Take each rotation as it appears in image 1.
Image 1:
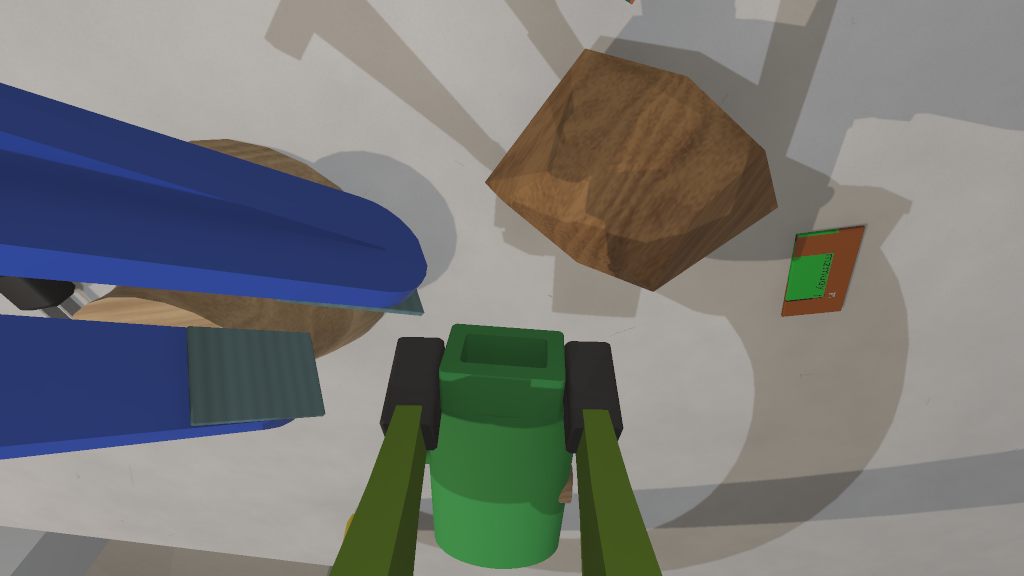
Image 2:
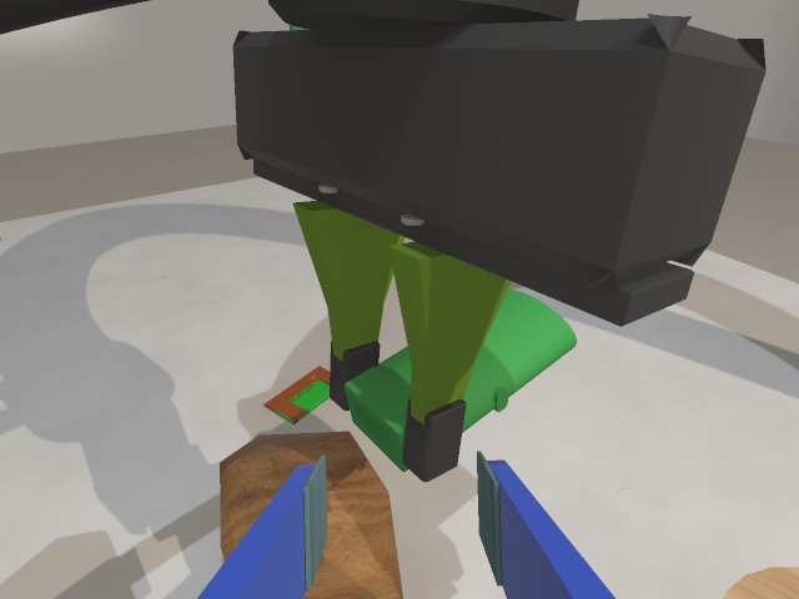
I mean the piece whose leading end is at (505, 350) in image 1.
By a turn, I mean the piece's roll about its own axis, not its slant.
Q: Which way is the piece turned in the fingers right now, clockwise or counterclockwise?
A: clockwise
